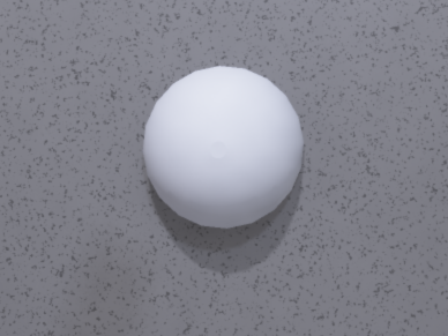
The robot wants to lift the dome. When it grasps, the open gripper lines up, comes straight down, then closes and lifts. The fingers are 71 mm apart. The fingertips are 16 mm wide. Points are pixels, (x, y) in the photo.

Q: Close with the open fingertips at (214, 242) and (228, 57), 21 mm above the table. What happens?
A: It slips out of the fingers as they lift.
